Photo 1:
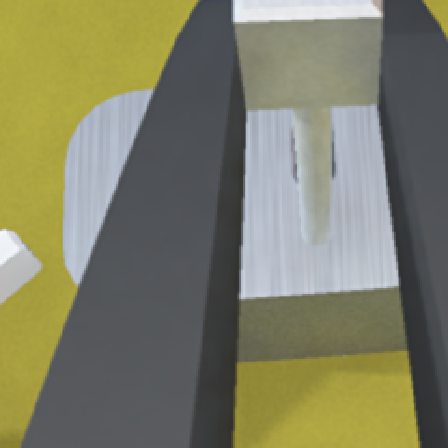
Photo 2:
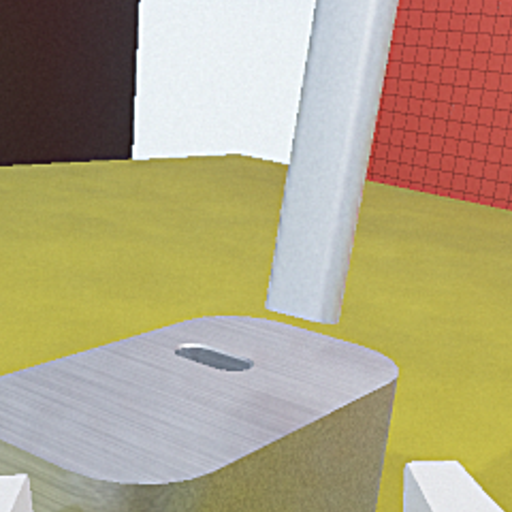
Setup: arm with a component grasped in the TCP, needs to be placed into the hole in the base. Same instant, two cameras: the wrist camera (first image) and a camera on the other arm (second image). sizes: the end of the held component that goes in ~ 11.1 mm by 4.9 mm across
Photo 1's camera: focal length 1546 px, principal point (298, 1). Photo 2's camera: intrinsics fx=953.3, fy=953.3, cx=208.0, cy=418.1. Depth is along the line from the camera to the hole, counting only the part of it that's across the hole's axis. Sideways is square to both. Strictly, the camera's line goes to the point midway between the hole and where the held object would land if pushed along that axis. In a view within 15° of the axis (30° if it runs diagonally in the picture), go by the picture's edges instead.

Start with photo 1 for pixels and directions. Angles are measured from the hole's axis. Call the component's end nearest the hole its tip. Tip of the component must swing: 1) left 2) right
2
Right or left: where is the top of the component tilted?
right
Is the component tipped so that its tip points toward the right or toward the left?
Its tip points toward the left.
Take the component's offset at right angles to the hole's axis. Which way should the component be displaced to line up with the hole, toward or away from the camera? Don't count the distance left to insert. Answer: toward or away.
away
